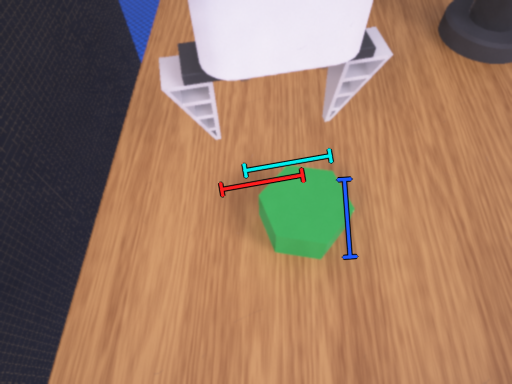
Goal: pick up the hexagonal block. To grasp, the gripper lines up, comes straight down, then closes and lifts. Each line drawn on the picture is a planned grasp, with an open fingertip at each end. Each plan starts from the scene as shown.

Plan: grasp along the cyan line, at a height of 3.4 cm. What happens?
The fingers miss it, and close on air.

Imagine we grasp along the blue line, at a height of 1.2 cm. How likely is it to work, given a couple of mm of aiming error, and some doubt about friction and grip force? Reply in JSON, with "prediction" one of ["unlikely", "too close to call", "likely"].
{"prediction": "unlikely"}
